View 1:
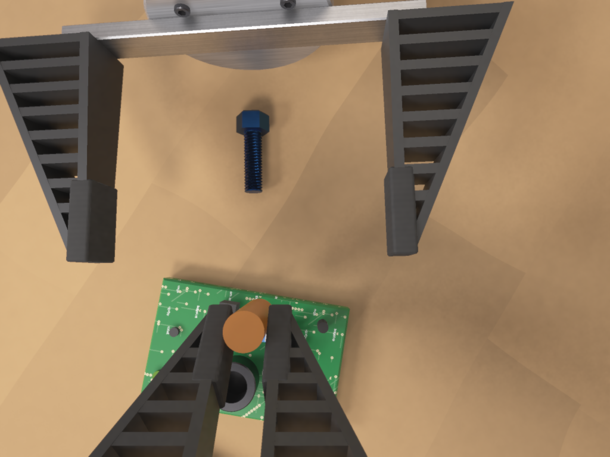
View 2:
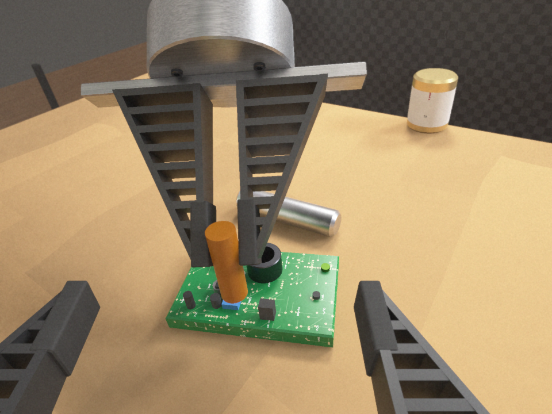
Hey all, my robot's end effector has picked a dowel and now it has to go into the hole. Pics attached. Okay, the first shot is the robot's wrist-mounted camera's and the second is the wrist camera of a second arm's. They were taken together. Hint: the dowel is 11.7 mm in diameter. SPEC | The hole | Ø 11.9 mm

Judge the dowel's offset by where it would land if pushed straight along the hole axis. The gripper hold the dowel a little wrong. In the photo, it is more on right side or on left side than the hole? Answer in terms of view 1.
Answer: Right side
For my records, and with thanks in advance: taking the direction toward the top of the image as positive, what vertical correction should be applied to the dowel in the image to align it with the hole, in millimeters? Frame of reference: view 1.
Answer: -27 mm
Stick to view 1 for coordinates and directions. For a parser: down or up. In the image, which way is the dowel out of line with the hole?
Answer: up
